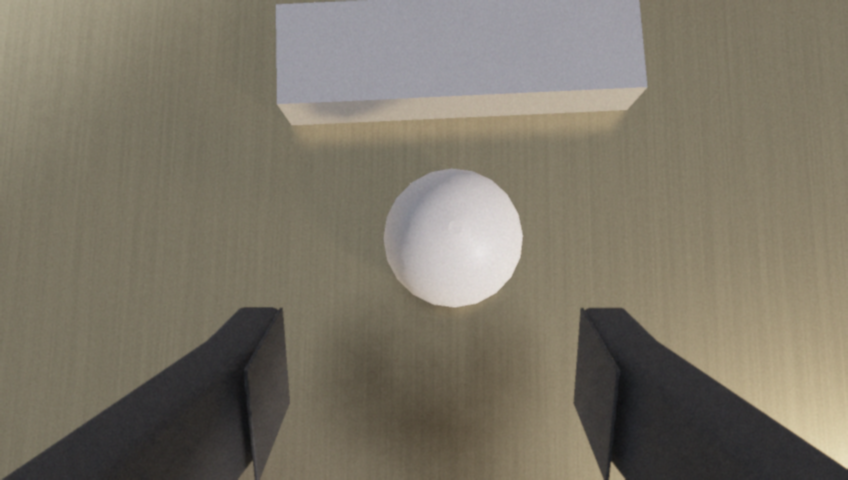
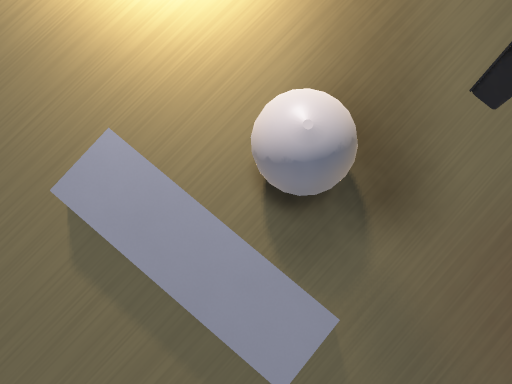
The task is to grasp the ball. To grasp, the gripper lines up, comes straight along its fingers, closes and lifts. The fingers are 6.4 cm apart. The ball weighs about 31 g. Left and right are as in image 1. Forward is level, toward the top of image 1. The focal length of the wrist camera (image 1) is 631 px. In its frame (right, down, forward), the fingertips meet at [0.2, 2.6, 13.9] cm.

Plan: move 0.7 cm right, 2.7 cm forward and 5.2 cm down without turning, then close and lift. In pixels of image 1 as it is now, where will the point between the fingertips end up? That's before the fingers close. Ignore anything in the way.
[454, 259]

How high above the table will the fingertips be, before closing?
4.2 cm

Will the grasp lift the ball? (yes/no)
no
